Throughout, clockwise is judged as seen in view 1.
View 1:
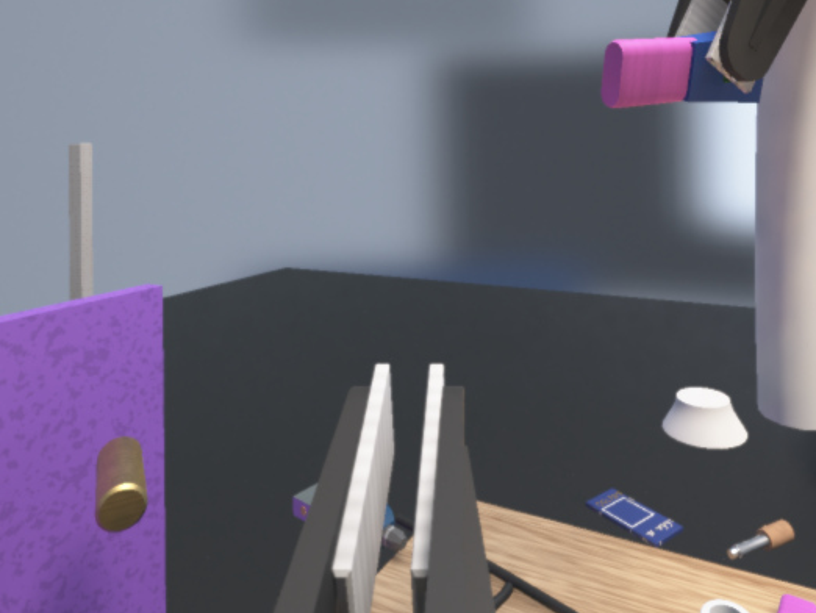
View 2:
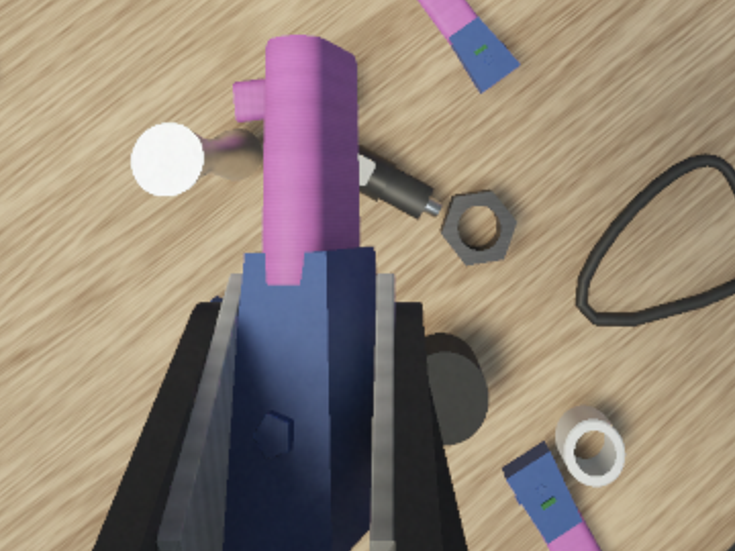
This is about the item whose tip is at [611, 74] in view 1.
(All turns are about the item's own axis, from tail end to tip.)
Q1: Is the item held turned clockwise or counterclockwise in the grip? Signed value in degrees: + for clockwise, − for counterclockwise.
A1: 17

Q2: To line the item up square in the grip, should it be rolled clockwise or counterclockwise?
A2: counterclockwise
